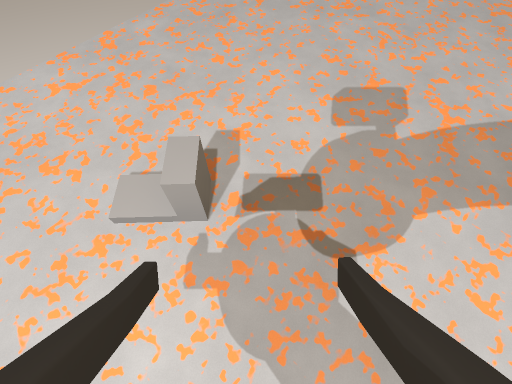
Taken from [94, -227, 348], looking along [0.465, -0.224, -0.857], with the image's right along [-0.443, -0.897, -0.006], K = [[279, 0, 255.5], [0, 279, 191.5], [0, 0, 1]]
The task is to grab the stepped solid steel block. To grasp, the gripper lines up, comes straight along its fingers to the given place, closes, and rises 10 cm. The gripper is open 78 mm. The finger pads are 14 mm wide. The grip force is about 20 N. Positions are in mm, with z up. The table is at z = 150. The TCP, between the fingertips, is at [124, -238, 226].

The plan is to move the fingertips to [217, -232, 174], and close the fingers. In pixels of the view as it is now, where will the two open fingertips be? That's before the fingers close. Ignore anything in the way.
[137, 184] and [241, 182]

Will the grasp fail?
No.

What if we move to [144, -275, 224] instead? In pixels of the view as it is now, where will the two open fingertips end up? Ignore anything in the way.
[219, 208] and [374, 205]

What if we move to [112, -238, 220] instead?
[170, 305] and [350, 301]
